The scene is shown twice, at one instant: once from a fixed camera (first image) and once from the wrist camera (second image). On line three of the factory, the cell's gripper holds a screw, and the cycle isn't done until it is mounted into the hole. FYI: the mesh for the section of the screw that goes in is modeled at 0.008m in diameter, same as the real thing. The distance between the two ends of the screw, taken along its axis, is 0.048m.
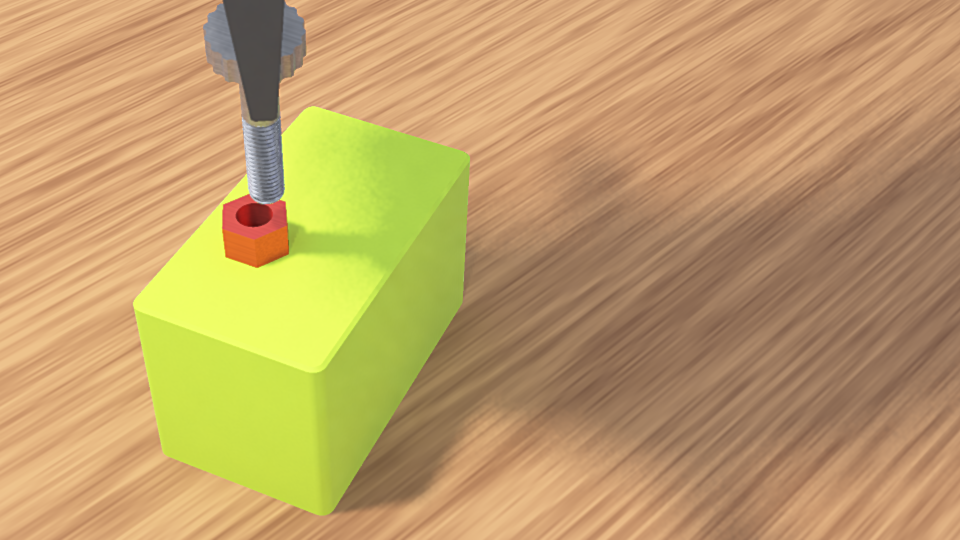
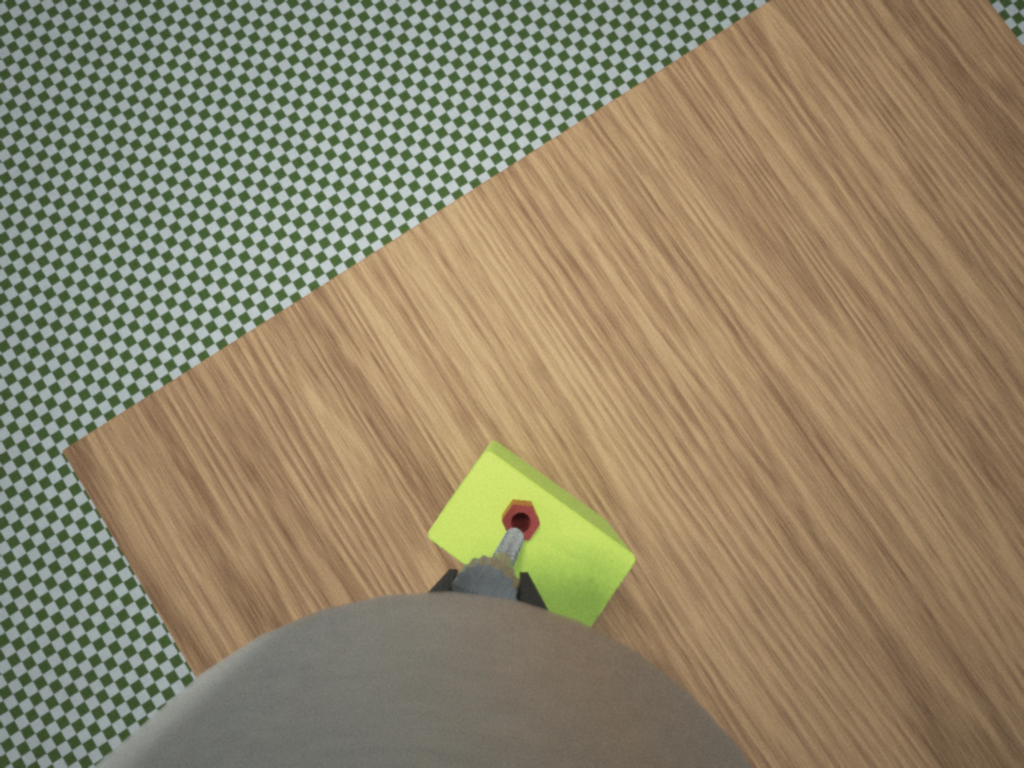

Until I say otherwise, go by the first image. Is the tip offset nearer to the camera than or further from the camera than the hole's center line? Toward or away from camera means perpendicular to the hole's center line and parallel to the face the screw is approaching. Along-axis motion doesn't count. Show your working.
The first image: tip at (266, 191), hole at (254, 214)
The second image: tip at (514, 537), hole at (520, 522)
Let g be the gap along the axis, d the offset away from the first image's camera, and s the offset to the right in the first image
s ≈ 3.2 mm
In the first image it looks 4.9 mm out along the axis: 0.75 g + 0.66 d = 4.9
In the second image it looks -3.0 mm across the axis (right is positive): 0.99 d - 0.11 s = -3.0
Solving: g = 8.9 mm, d = -2.7 mm
So: nearer
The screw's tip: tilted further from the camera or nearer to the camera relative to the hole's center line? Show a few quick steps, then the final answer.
If it were straight, the screw would be seen about 50° from end-on
It's seen about 40° from end-on
Its rear end leans 50 - 40 = 10° nearer to the camera, so its tip points further from the camera
So: further
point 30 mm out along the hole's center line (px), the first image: (243, 107)
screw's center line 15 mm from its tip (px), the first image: (263, 145)
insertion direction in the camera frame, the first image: [-0.05, 0.72, 0.69]
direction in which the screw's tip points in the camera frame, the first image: [-0.08, 0.59, 0.80]
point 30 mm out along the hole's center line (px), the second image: (522, 550)
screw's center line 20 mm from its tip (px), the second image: (504, 557)
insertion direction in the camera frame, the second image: [0.00, 0.05, 1.00]
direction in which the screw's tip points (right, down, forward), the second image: [0.18, 0.05, 0.98]
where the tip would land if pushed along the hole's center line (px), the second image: (514, 530)
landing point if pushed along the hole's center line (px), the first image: (269, 221)
